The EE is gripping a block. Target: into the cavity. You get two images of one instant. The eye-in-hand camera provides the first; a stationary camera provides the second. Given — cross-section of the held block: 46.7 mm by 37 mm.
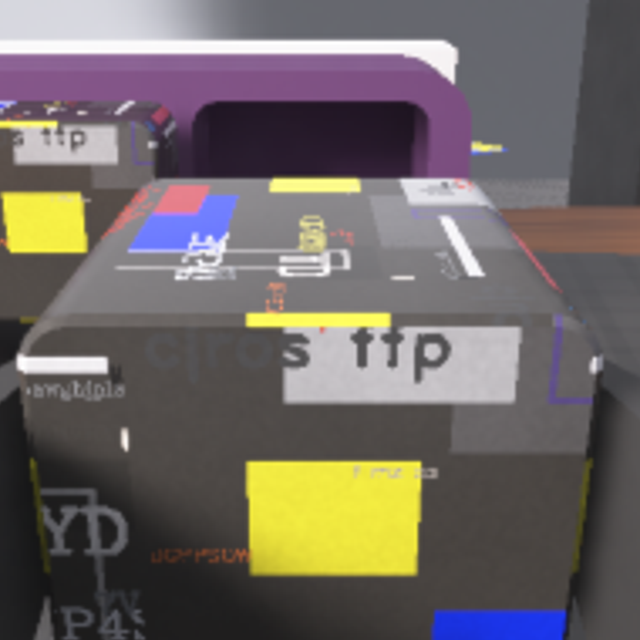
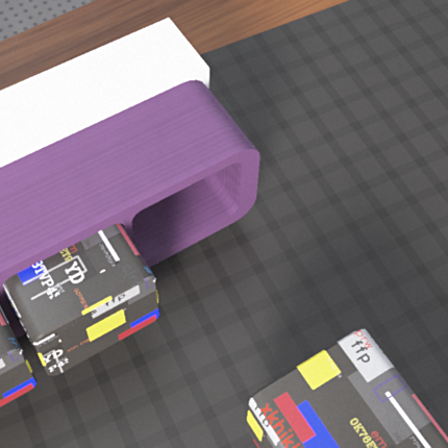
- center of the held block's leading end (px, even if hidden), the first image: (310, 315)
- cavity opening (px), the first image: (311, 198)
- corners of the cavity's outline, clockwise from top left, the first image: (190, 101), (431, 101), (422, 287), (199, 287)
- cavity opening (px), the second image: (188, 213)
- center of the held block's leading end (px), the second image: (303, 378)
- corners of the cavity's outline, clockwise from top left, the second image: (130, 215), (242, 158), (238, 211), (138, 264)
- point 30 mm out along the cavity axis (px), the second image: (229, 272)
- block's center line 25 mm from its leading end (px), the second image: (347, 441)
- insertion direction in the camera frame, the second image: [-0.52, -0.70, 0.48]
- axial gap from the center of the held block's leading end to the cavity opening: 78 mm
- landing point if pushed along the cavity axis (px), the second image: (188, 213)
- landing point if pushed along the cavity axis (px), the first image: (310, 198)

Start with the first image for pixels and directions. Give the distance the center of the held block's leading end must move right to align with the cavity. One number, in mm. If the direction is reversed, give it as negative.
0

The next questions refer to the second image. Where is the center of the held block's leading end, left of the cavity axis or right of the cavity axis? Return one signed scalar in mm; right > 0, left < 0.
0
